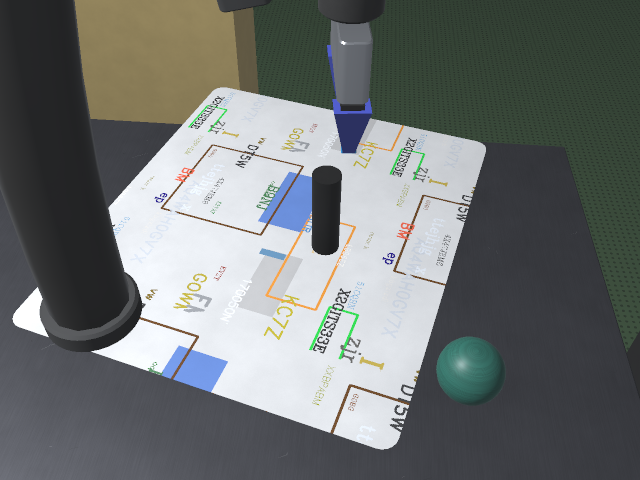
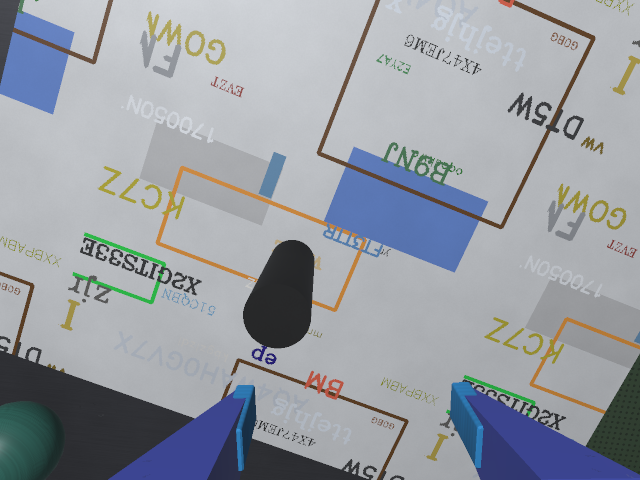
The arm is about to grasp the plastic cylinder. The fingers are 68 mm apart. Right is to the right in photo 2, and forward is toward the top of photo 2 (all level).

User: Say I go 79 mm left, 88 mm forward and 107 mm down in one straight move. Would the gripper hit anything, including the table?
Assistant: No
